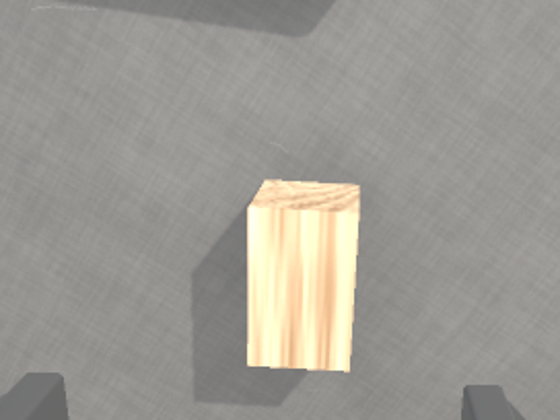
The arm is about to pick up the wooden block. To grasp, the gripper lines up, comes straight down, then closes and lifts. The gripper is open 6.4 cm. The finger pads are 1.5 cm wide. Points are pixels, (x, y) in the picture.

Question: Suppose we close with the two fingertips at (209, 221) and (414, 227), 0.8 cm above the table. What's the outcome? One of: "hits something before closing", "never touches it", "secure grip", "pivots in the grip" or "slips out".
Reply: secure grip
